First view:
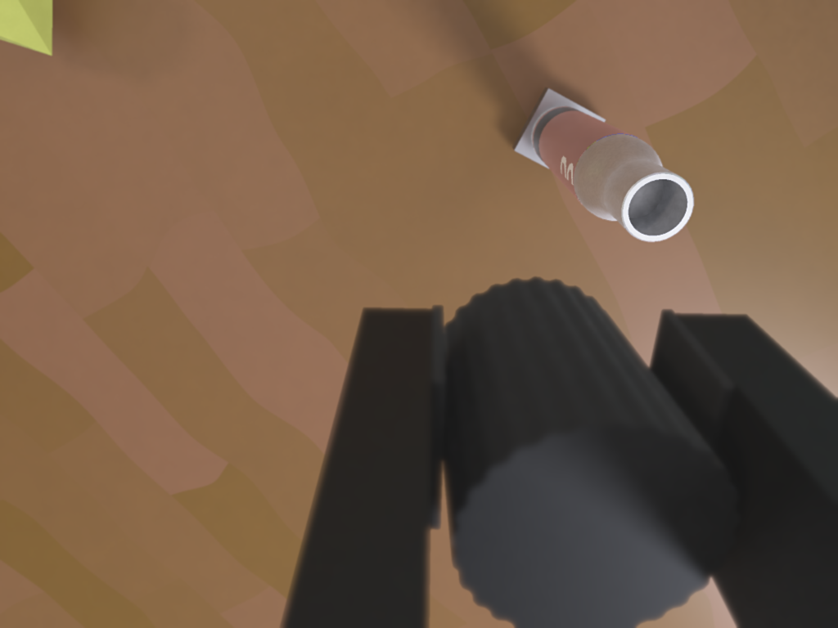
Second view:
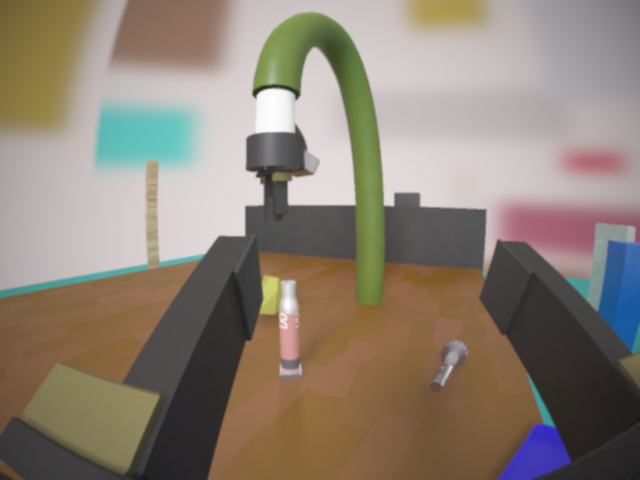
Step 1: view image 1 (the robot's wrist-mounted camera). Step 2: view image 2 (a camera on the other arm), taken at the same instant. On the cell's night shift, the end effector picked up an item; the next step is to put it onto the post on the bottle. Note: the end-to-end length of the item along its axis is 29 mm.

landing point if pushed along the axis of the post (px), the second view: (274, 275)
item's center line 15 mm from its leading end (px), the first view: (554, 436)
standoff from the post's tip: 71.4 mm
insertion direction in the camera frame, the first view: [0.03, -0.42, 0.91]
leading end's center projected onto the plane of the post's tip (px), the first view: (483, 211)
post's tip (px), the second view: (288, 282)
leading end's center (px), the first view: (525, 362)
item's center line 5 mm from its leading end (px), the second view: (273, 216)
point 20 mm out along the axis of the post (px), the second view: (288, 265)
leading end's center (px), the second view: (273, 220)
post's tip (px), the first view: (657, 208)
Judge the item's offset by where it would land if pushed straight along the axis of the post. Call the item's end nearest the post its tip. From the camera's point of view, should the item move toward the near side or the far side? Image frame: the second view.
Toward the near side.
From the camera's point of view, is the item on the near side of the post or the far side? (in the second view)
The far side.
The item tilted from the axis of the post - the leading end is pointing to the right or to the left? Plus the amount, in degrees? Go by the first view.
2.9° left
